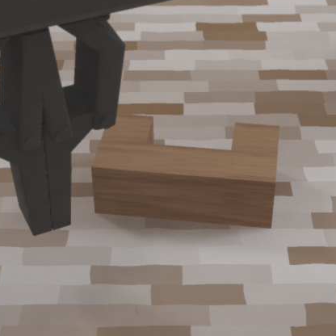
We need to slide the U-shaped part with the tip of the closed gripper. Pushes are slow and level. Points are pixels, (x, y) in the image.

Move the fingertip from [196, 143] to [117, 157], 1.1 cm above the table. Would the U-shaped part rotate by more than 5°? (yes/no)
yes
